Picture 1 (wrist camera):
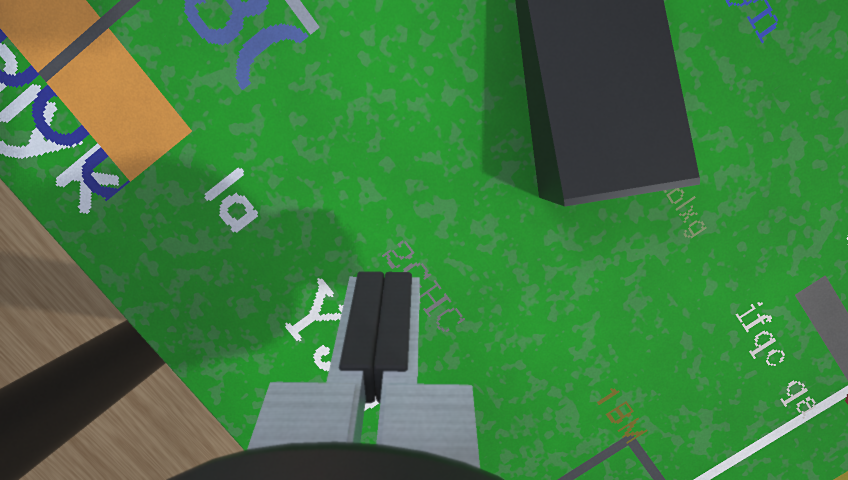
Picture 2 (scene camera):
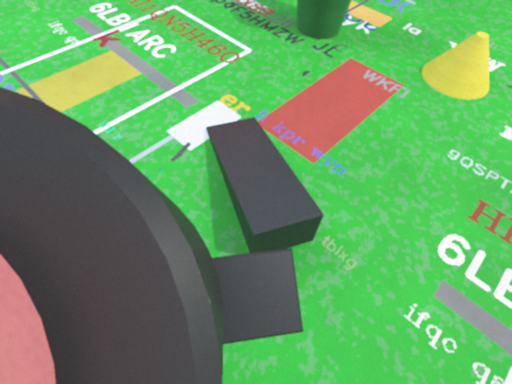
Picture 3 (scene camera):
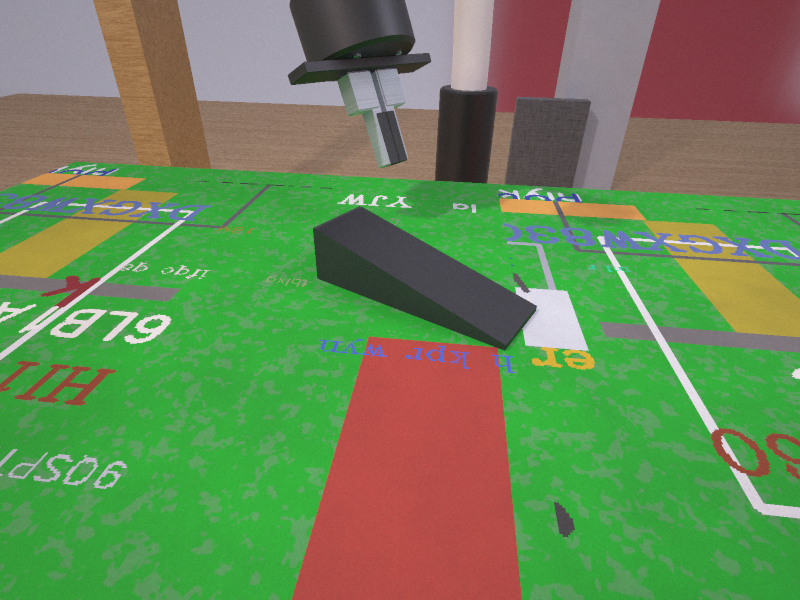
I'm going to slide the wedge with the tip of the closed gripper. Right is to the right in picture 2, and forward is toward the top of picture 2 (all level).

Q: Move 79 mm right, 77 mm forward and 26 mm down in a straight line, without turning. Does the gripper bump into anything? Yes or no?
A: Yes
